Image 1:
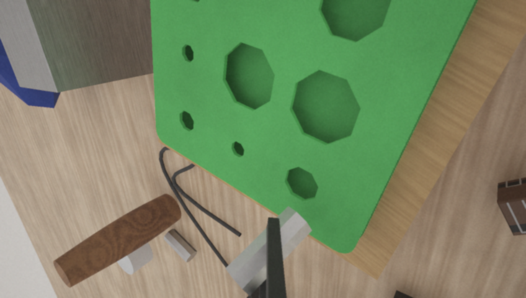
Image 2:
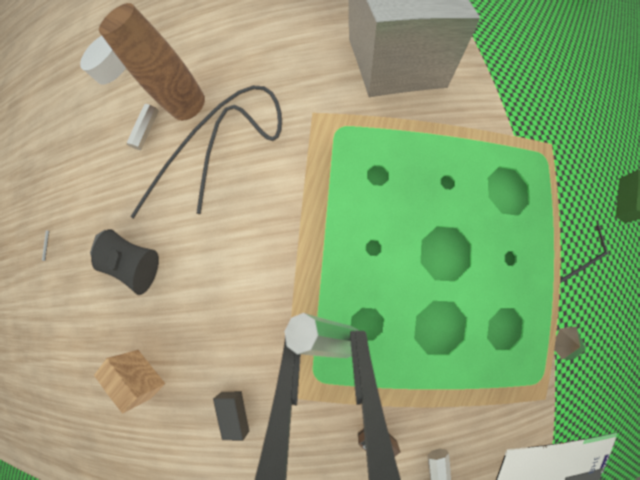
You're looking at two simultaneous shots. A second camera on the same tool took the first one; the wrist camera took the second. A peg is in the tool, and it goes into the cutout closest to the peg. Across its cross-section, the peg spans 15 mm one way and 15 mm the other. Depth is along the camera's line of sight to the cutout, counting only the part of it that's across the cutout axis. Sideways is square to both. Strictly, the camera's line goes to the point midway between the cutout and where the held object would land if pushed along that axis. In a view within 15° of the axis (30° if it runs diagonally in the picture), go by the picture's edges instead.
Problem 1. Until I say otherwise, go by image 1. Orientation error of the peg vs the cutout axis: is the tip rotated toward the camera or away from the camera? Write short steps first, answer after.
If it were straight, the peg would be seen about 46° from end-on
It's seen about 79° from end-on
Its back end leans 79 - 46 = 33° away from the camera, so its tip points toward the camera
So: toward
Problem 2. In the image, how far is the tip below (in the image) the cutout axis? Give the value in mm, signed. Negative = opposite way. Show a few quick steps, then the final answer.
Tip at [298, 218], cutout at [300, 184]
Gap along the axis ≈ 11.3 mm
Pushed straight in, it lands at [310, 206]
Its miss has a component of 22.8 px down in the image
Scale that way ≈ 2.1 px/mm
Offset = 22.8 / 2.1 = 10.9 mm
So: +10.9
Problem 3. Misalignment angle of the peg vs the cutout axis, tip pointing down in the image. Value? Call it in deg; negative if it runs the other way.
-1
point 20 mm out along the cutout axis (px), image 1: [278, 204]
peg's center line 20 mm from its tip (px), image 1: [267, 250]
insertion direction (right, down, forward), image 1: [0.58, -0.37, 0.72]
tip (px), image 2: [348, 341]
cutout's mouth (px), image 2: [367, 324]
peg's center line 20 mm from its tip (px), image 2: [325, 338]
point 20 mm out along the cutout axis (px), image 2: [370, 329]
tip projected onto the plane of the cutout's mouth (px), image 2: [347, 338]
